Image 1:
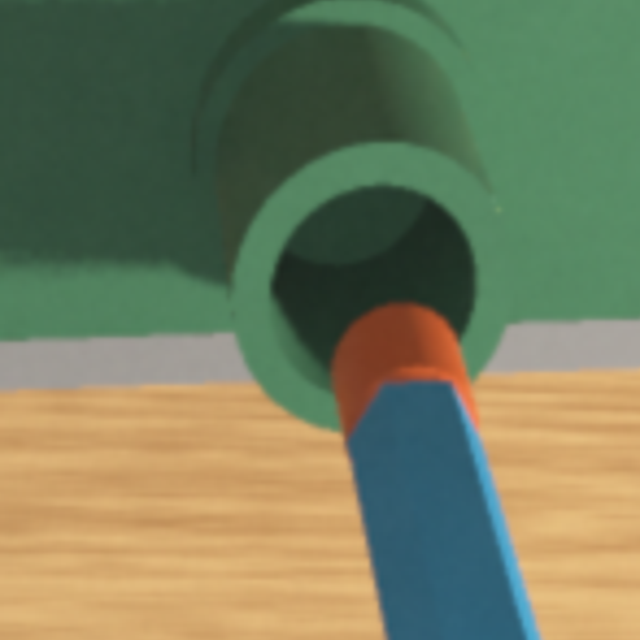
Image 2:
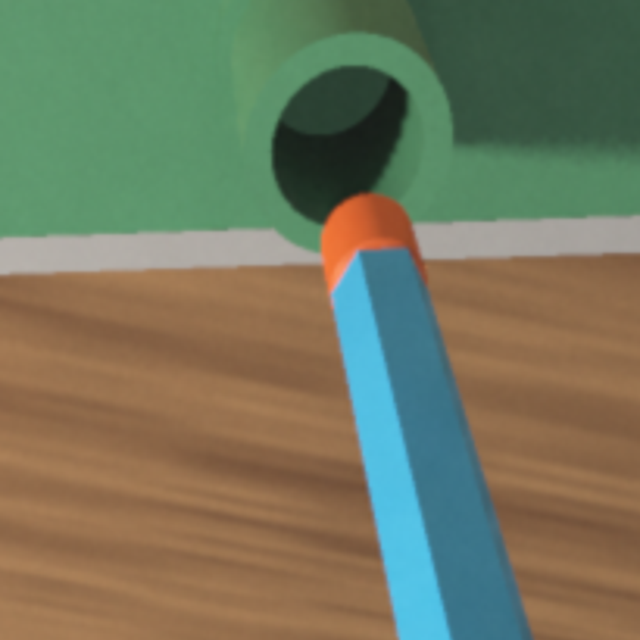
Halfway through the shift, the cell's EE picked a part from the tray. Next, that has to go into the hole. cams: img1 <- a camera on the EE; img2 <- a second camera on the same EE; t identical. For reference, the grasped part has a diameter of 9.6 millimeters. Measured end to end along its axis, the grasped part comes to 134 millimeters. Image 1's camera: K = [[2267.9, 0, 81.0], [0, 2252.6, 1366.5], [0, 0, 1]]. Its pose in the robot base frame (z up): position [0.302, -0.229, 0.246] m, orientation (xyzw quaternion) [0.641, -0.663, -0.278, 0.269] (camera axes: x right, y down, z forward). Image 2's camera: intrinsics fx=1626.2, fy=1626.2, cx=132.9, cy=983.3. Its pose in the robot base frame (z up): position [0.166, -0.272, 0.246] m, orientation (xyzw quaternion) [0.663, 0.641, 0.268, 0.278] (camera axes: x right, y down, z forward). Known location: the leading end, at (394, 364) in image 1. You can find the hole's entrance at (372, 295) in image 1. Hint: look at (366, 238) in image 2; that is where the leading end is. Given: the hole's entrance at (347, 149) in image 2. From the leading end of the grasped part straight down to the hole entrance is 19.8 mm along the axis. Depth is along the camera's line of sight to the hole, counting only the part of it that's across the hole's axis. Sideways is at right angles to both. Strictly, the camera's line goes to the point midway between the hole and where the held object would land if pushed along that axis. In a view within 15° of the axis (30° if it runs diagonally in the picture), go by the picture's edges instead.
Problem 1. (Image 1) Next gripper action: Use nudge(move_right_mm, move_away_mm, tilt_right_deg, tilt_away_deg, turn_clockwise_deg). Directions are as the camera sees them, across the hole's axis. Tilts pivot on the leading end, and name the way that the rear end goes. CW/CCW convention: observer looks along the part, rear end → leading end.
nudge(-0.4, 2.2, 0, 0, 0)
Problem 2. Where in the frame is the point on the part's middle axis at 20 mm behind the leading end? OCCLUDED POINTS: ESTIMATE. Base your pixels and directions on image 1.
(423, 480)
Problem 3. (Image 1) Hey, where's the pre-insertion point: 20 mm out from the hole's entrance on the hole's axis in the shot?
(396, 394)
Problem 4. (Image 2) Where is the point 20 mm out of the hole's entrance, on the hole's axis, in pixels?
(365, 217)
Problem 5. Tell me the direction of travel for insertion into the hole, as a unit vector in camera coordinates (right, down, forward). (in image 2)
[0.00, -0.71, 0.70]
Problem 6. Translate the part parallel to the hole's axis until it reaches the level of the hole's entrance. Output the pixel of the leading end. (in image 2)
(348, 169)
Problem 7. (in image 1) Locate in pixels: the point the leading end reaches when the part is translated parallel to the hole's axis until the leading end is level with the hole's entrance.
(370, 267)
